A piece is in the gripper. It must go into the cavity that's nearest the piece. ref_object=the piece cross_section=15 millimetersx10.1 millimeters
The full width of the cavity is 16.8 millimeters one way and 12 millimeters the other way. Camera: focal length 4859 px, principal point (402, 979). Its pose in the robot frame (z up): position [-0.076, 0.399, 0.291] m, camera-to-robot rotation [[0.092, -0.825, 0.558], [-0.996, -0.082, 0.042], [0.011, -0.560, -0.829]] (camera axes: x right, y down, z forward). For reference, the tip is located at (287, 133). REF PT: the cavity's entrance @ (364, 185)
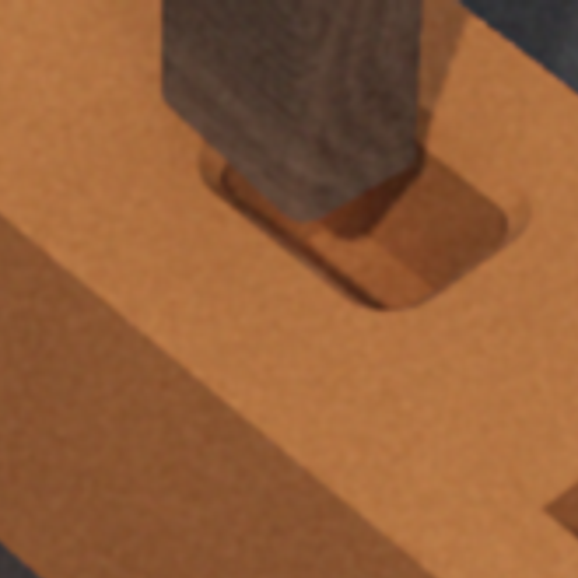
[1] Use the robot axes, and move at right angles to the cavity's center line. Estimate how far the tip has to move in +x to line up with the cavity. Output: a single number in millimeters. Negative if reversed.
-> -3.6
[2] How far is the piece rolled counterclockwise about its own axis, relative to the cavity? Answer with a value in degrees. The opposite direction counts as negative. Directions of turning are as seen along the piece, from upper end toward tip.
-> -3
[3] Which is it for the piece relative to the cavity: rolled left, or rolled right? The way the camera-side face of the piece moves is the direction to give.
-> Left
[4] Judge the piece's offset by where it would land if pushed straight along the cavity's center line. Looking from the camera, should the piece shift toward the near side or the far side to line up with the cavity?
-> Near side
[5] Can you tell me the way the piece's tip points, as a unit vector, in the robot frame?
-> [0.00, 0.02, -1.00]
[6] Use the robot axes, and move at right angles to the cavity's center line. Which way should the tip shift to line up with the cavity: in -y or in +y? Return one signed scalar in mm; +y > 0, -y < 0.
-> -5.2
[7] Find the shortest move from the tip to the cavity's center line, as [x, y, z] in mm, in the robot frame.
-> [-3.6, -5.2, 0.0]
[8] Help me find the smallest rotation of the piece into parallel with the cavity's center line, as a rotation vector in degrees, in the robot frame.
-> [-1, 0, 0]
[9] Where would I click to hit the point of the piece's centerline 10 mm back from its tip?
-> (290, 19)
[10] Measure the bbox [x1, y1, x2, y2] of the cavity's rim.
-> [203, 67, 525, 307]
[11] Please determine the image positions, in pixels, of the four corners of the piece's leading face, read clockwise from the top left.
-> (171, 102), (273, 44), (404, 164), (302, 224)
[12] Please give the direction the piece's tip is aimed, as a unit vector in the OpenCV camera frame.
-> [-0.04, 0.56, 0.83]
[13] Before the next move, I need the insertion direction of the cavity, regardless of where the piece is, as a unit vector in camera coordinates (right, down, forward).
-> [-0.01, 0.56, 0.83]
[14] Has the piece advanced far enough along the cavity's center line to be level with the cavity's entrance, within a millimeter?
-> Yes
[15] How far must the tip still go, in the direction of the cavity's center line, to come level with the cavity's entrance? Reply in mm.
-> 0.3 mm
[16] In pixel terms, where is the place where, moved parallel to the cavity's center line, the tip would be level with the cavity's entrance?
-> (287, 136)
